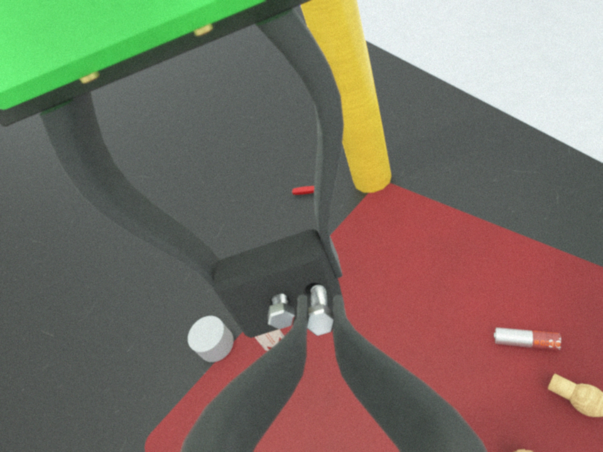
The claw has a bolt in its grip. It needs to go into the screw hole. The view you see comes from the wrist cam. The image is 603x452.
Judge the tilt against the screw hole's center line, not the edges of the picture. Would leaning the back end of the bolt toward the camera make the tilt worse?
Yes

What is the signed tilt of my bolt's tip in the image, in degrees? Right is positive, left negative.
3°

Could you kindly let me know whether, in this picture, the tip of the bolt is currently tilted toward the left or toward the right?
The tip is tilted toward the right.

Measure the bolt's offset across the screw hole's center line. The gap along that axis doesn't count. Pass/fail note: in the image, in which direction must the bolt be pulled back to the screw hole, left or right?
Left

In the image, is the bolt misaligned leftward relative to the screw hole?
No
